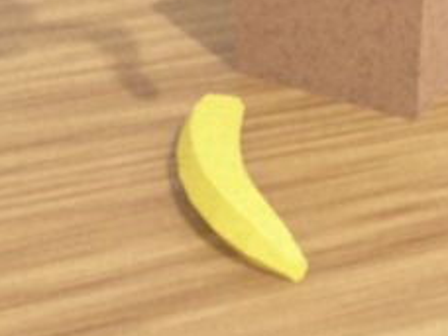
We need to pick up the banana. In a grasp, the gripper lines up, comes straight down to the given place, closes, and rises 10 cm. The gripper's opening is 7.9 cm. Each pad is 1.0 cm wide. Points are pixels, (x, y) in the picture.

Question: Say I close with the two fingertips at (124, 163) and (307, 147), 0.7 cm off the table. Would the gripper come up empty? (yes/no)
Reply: no
